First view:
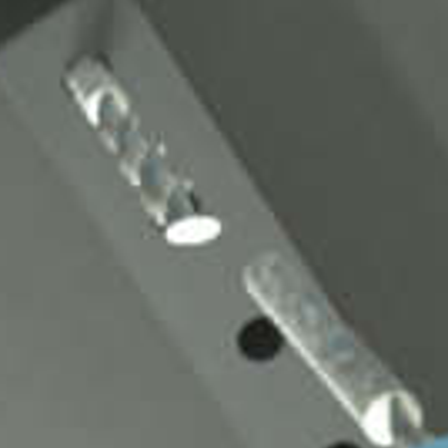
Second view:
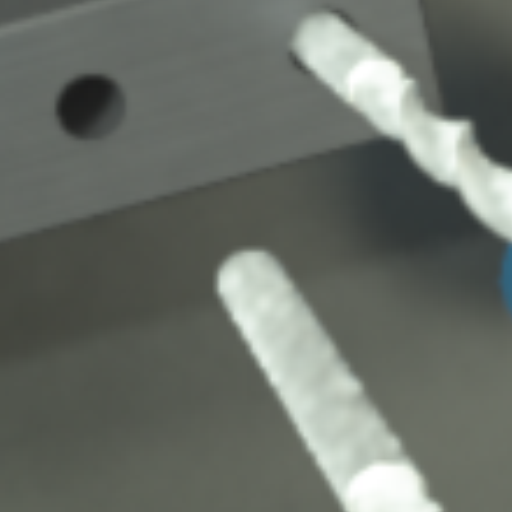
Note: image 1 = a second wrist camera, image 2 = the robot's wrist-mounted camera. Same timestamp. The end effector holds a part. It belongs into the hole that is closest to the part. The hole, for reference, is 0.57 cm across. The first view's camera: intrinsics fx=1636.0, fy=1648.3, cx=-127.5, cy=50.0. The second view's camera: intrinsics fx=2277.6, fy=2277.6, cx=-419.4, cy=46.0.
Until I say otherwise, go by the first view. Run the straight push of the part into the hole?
Not yet. Swing the part's rear end 2.8° left, pivoting on its leading end. Move the part 1 mm left and 5 mm down in the image. Then slide it straight in.
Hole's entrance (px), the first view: [175, 211]
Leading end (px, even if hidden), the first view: [265, 273]
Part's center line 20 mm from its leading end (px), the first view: [342, 360]
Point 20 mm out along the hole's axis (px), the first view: [218, 273]
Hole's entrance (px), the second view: [91, 107]
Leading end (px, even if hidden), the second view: [249, 278]
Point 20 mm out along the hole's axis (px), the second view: [146, 184]
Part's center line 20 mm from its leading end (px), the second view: [332, 411]
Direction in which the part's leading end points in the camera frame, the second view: [0.03, -0.30, 0.95]
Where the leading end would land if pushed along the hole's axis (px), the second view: [141, 136]
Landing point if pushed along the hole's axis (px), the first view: [187, 171]
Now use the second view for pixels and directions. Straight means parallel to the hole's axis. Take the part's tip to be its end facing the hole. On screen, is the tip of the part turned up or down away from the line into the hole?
up
